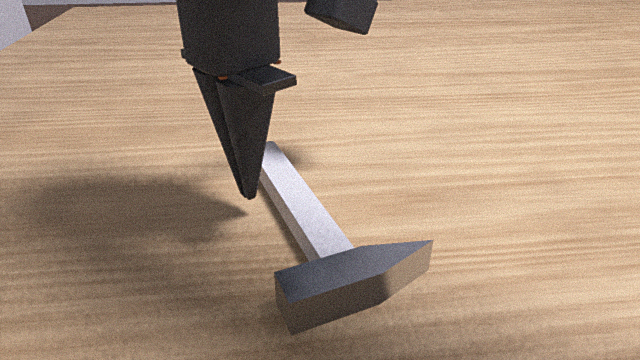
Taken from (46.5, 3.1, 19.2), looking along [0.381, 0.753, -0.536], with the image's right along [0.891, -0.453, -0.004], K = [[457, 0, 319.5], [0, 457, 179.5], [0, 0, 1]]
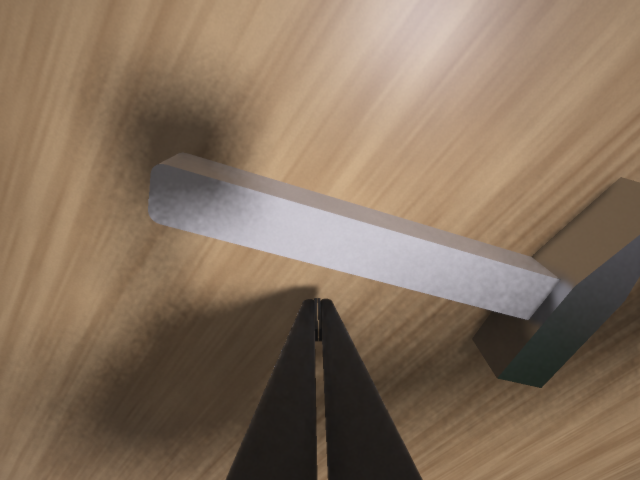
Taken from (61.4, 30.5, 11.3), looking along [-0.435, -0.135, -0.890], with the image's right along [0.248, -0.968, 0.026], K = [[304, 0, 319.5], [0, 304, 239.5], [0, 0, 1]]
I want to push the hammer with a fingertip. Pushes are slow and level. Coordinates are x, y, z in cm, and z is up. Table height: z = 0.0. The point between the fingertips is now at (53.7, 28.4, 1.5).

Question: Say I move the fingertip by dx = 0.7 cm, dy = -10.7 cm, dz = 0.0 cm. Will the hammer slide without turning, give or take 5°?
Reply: No.
